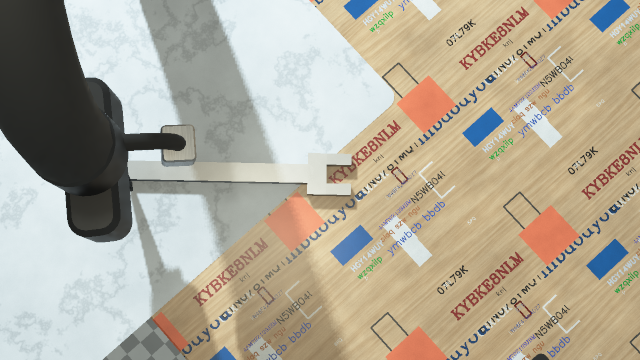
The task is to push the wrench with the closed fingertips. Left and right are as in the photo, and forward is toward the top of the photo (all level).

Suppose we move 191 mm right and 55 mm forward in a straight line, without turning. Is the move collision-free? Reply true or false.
false
